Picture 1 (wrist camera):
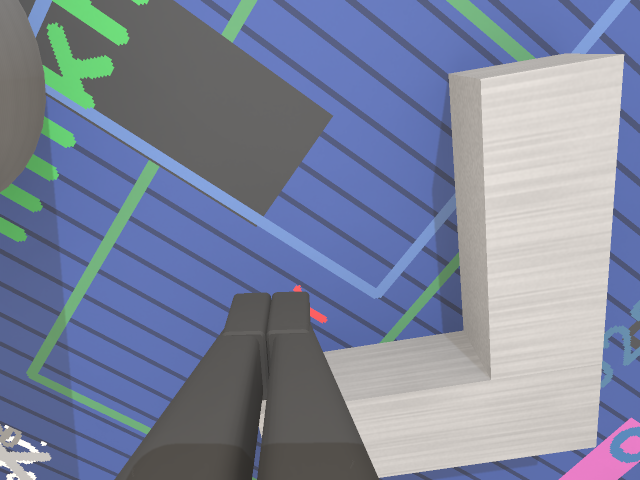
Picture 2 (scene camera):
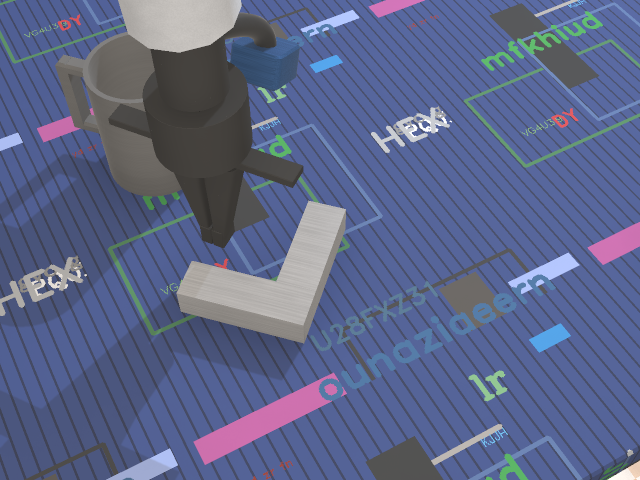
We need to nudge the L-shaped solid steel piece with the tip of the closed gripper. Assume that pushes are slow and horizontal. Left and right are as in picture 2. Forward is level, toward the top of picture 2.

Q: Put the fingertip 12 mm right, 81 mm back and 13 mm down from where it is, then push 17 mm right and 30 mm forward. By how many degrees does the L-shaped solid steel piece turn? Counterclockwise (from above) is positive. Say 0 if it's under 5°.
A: 0
